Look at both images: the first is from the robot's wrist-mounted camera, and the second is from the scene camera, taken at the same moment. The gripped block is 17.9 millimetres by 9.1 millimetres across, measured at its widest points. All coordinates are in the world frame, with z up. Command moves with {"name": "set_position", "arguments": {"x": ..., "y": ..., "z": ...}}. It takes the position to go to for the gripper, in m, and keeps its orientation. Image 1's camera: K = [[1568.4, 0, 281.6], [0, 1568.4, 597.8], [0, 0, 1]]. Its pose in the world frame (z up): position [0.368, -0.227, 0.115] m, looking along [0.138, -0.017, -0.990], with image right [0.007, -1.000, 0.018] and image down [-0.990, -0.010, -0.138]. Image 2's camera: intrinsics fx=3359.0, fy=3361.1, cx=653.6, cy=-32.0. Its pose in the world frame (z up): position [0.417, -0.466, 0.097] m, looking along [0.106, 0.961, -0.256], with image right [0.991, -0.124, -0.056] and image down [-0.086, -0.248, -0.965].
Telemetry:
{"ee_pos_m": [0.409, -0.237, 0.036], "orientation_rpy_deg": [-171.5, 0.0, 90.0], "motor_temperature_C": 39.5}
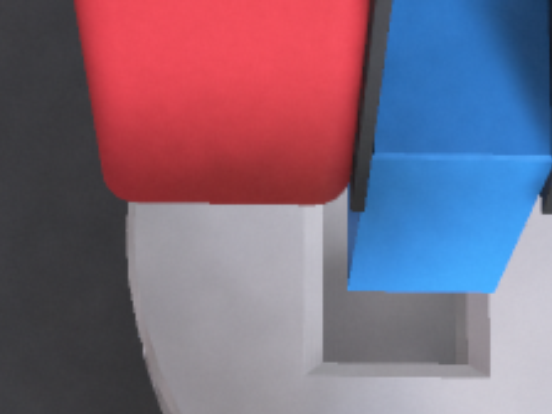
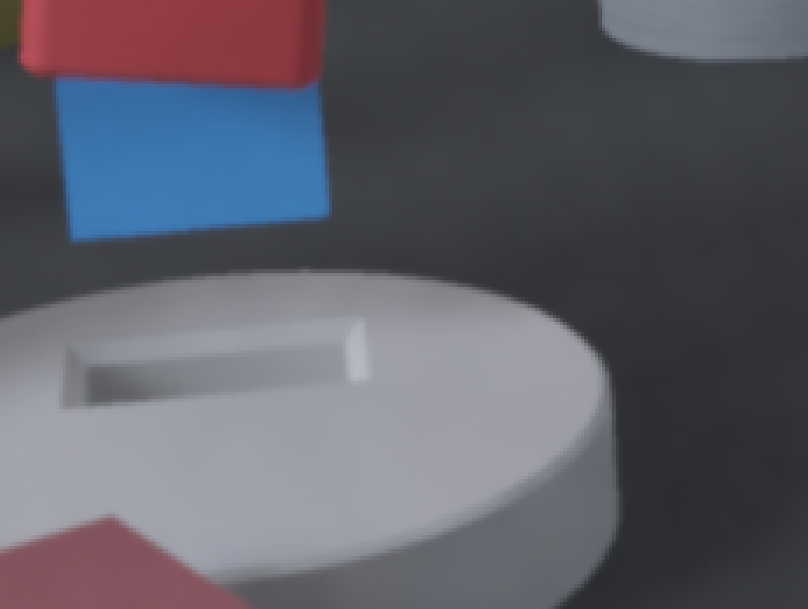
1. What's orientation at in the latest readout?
[-171.5, 0.0, 90.0]

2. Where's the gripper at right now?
[0.409, -0.237, 0.036]
